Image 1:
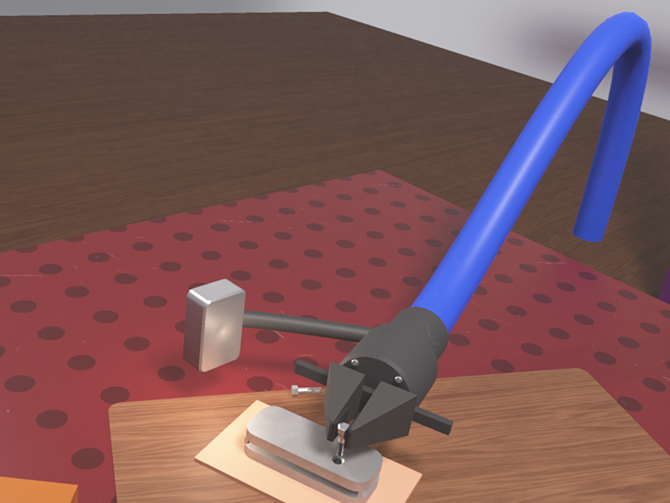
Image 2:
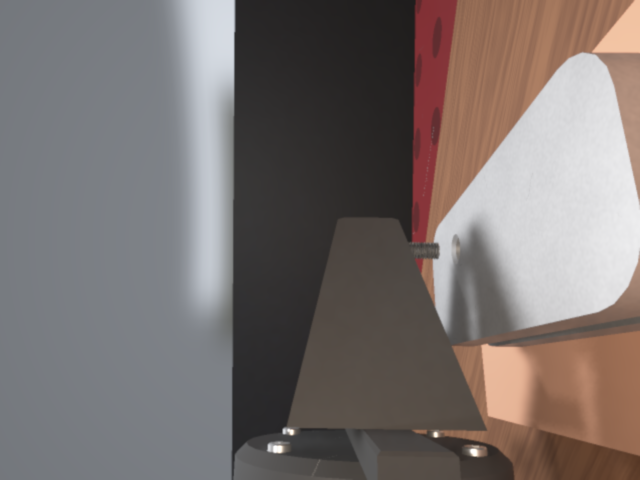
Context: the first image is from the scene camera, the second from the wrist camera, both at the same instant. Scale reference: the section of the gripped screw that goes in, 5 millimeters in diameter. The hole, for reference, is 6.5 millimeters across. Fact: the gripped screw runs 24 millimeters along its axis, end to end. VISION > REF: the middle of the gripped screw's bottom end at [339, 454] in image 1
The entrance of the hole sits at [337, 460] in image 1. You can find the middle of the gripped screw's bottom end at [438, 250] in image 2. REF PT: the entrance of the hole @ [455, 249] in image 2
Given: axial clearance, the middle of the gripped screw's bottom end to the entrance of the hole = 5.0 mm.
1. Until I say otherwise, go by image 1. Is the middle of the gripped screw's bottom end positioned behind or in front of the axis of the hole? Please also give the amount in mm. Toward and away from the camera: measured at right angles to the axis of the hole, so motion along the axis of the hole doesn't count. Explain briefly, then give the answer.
Image 1: tip at [339, 454], hole at [337, 460]
Image 2: tip at [438, 250], hole at [455, 249]
Let g be the gap along the axis, d the offset away from image 1's camera, and s the offset to the right in image 1
s ≈ 0.2 mm
In image 1 it looks 4.2 mm out along the axis: 0.76 g + 0.65 d = 4.2
In image 2 it looks 4.7 mm out along the axis: 0.96 g - 0.16 d + 0.23 s = 4.7
Solving: g = 5.0 mm, d = 0.7 mm
Answer: 0.7 mm behind

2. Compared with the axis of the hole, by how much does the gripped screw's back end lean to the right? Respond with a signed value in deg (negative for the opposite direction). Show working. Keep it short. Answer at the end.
Tip at [339, 454]
20 mm back along its center line: [343, 430]
If it were straight, that would be at [343, 430]
The difference has a component of 0.0 px to the right
At about 1.5 px/mm, that's 0.0 / 1.5 = 0.0 mm
Its back end leans asin(0.0 / 20) = 0° that way
Answer: 0

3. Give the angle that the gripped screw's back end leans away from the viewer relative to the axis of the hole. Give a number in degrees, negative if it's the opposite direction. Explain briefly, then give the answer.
Tip at [339, 454]
20 mm back along its center line: [343, 430]
If it were straight, that would be at [343, 430]
The difference has a component of 0.0 px toward the viewer
At about 0.95 px/mm, that's 0.0 / 0.95 = 0.0 mm
Its back end leans asin(0.0 / 20) = 0° that way
Answer: 0
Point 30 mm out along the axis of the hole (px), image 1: [344, 425]
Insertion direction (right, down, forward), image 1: [-0.14, 0.89, 0.43]
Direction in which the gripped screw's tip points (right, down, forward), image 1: [-0.14, 0.89, 0.44]
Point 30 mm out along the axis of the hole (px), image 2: [348, 247]
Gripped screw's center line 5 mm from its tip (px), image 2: [420, 250]
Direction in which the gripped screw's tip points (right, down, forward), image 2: [1.00, 0.01, -0.02]
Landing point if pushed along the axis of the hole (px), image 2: [455, 251]
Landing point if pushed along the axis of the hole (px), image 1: [338, 459]

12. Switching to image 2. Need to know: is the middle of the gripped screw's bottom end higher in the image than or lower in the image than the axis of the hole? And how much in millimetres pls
0.6 mm lower

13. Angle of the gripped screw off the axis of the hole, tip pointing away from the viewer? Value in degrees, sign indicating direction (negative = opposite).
0

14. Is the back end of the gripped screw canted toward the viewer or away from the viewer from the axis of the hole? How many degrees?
0 degrees
